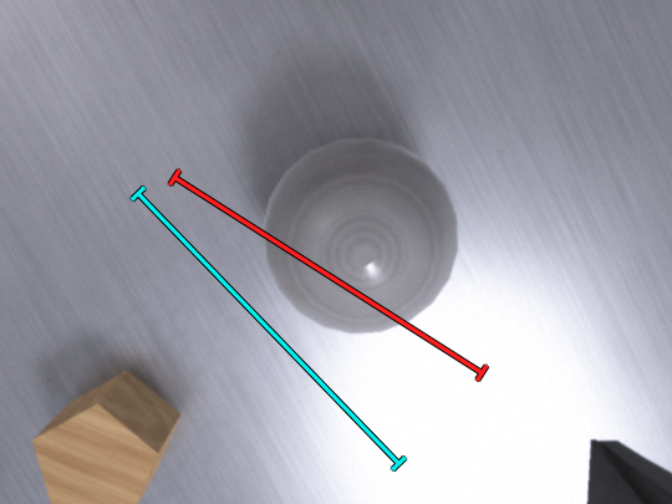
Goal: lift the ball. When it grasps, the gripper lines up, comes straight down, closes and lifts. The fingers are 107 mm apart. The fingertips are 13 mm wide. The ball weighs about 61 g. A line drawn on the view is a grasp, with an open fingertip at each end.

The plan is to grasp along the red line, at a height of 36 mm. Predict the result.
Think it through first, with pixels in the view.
Open fingertips: (174, 177) and (481, 372)
Way in: clear.
The fingers overlap it by 21 mm from their tips.
Width at the pads: 52 mm
Once gripped, the pads press on it about 20° from head-on.
Weight: about 61 g
Center of mass: (360, 235), 14 mm horizontally from the middle of where it's gripped
The pads can hold that.
Answer: It's held firmly, and lifts cleanly.
